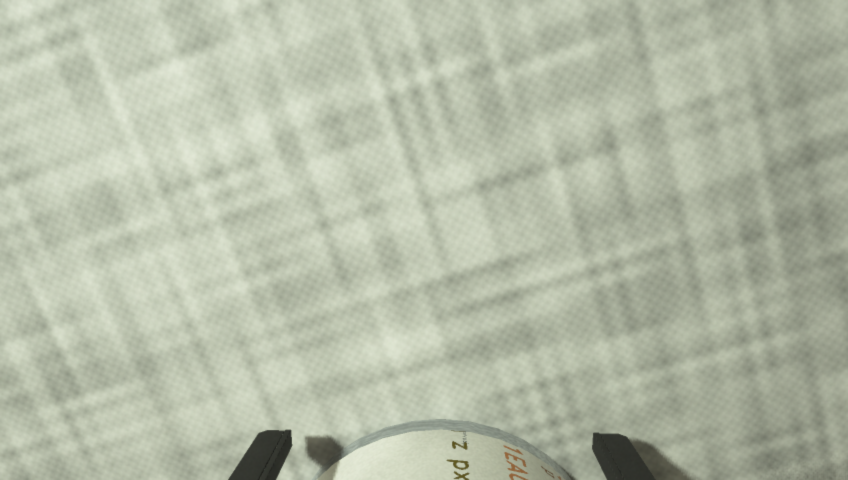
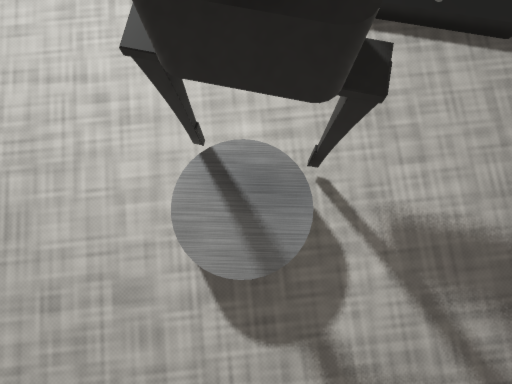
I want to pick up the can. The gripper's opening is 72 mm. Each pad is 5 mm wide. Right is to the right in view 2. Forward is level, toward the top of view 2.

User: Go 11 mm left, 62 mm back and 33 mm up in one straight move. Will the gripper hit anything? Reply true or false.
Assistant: true
